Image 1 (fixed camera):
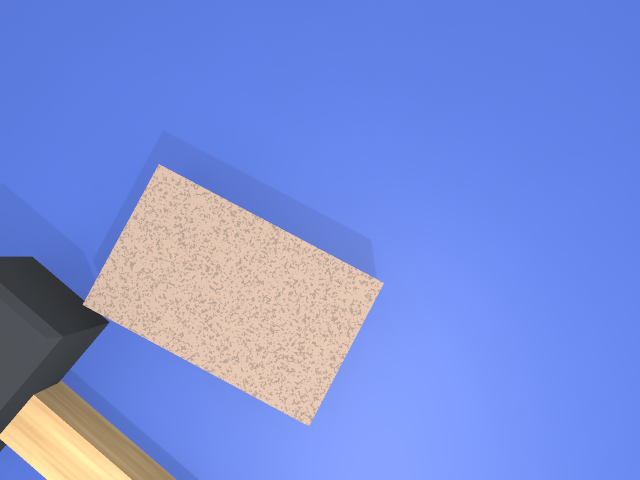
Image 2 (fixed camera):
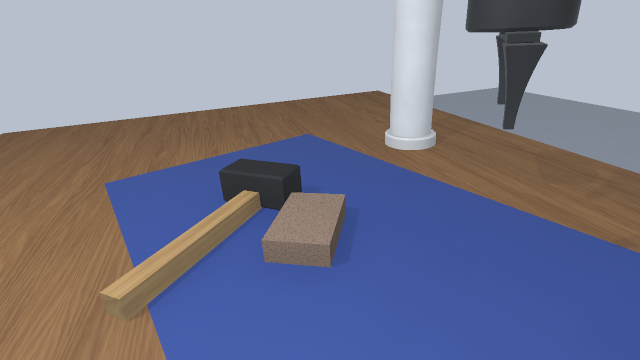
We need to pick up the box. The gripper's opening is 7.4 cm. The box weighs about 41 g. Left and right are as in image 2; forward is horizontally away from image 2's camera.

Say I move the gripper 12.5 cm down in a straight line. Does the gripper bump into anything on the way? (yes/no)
no
